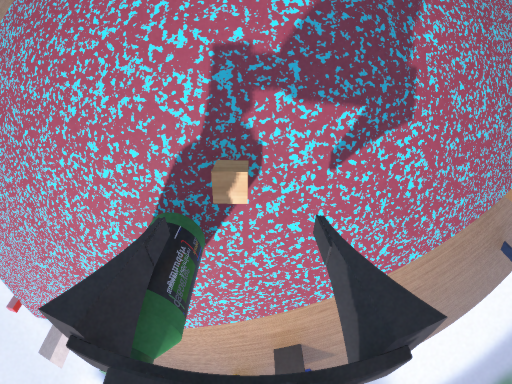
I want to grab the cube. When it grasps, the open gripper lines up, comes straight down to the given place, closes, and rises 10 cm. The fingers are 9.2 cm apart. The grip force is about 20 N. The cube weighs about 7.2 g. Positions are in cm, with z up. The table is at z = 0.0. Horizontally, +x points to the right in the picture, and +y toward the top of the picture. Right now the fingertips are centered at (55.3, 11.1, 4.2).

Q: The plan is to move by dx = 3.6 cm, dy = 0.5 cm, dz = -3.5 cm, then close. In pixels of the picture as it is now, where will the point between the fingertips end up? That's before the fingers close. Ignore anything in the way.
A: (290, 192)

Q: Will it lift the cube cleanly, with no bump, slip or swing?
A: No.

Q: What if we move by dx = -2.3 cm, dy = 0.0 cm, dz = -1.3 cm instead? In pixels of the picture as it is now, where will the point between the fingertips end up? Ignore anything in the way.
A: (205, 214)
